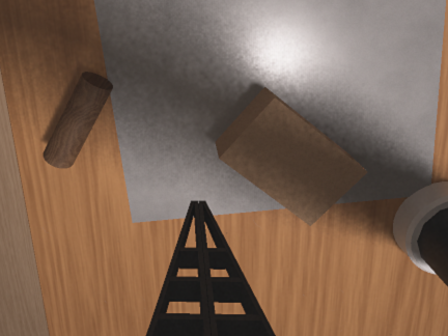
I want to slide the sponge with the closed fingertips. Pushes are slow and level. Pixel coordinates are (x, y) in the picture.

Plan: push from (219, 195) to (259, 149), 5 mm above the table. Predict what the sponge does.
It slides, and turns clockwise by about 15° (seen from above).
